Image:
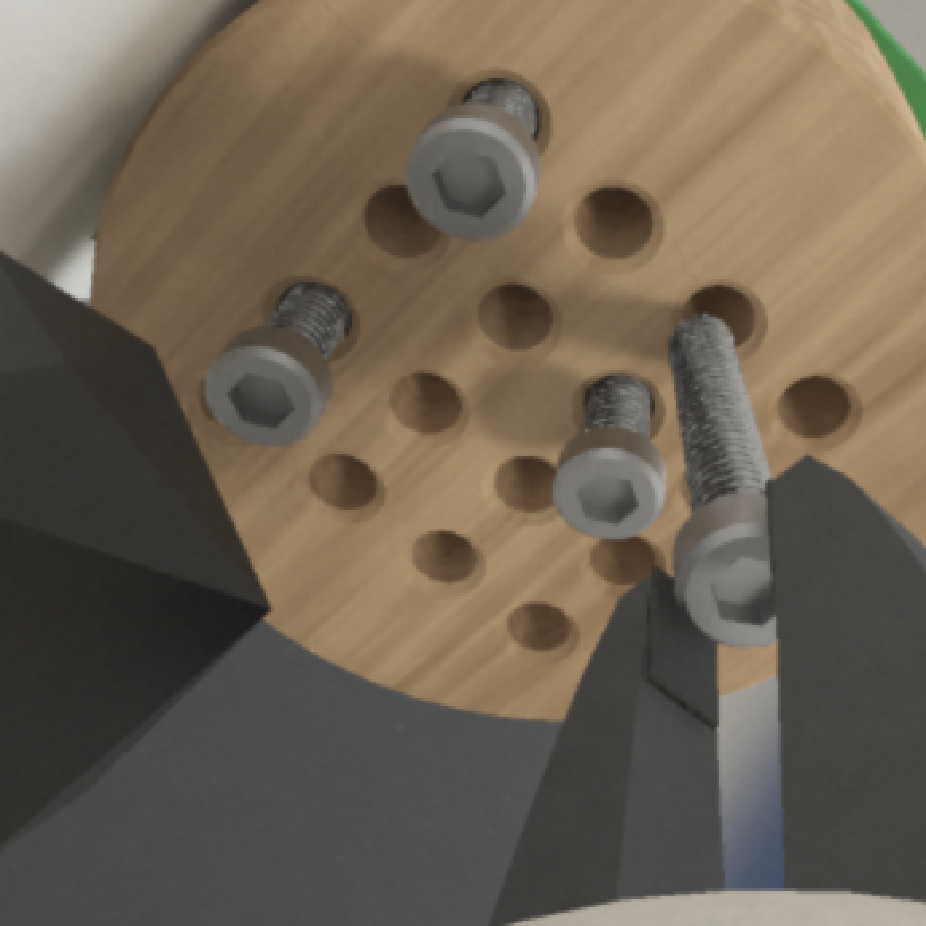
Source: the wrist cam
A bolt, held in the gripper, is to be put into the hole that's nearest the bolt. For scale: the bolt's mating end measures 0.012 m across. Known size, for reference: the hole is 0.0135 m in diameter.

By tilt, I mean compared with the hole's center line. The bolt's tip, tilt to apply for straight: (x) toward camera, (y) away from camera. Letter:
x
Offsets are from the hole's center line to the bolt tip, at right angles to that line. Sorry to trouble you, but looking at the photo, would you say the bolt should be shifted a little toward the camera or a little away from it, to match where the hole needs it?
toward
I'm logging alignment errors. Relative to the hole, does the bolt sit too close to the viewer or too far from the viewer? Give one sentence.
It sits too far from the viewer.
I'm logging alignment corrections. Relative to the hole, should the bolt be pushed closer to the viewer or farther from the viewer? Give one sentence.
It should be pushed closer to the viewer.
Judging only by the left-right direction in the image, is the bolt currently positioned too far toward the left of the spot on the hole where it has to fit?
Yes
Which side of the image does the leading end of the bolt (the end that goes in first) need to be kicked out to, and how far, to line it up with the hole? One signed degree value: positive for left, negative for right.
-5°
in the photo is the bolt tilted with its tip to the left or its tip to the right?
left
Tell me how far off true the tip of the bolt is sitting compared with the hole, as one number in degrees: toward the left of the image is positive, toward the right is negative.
5°
